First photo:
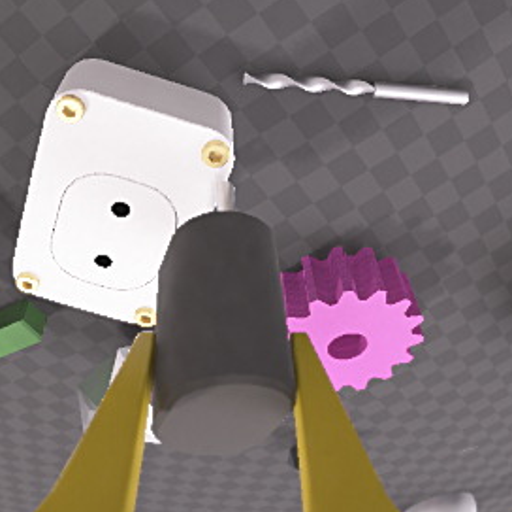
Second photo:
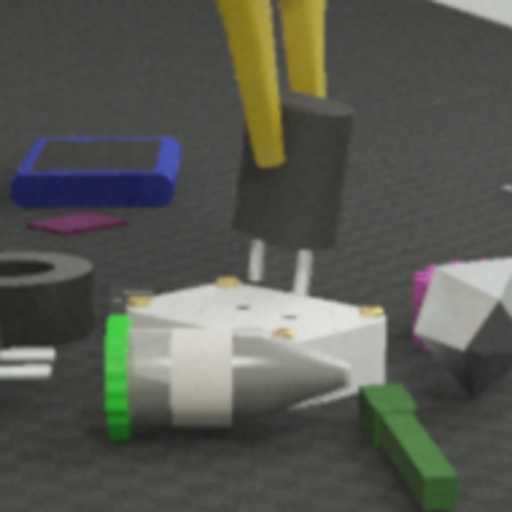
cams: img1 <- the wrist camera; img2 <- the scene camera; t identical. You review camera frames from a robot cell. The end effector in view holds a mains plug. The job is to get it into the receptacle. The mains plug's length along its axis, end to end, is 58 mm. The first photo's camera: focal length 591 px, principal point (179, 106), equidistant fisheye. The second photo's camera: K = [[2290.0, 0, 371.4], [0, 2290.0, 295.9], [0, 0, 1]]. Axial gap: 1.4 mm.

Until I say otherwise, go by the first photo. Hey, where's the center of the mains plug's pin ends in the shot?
(212, 213)
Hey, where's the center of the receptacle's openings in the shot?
(111, 236)
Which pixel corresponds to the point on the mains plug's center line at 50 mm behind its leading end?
(220, 388)
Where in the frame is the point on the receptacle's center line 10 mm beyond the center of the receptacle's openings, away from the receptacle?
(106, 260)
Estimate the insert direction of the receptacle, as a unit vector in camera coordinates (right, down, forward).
[0.04, -0.44, 0.89]
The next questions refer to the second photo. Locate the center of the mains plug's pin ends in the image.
(277, 287)
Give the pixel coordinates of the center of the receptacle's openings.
(266, 312)
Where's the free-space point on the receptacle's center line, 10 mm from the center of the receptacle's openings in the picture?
(266, 279)
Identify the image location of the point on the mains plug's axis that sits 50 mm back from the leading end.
(298, 126)
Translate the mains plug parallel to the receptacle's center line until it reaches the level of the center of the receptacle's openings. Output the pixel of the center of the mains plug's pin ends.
(277, 291)
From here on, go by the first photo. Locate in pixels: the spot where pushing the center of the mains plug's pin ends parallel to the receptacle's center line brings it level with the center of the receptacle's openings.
(212, 210)
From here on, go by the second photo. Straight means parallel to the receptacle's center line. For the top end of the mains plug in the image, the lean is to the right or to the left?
right
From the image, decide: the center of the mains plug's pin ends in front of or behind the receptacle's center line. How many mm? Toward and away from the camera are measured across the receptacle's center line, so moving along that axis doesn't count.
behind, 28.2 mm
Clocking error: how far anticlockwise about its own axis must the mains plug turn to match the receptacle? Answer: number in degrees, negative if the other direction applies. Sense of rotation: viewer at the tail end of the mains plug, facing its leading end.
-2.0
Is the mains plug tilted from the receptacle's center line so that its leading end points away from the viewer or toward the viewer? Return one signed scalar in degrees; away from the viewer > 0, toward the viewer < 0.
1.5
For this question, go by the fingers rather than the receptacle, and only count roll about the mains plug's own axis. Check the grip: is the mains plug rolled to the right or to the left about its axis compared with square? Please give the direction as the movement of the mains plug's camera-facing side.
left
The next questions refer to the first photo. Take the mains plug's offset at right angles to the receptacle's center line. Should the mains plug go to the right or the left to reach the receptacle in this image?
The left
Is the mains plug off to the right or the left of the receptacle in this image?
The right
